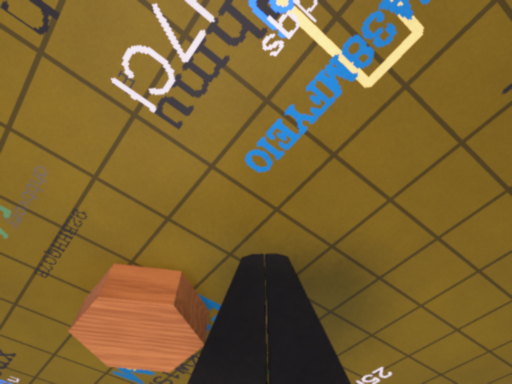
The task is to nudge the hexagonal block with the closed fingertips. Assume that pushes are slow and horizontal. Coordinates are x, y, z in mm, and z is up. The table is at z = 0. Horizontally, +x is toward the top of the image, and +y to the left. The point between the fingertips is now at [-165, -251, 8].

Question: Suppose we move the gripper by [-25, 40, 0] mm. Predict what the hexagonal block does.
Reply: It slides, and turns counterclockwise by about 15° (seen from above).

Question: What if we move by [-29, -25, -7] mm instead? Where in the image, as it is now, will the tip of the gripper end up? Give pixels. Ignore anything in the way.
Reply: [325, 299]

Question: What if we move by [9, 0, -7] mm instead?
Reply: [264, 223]
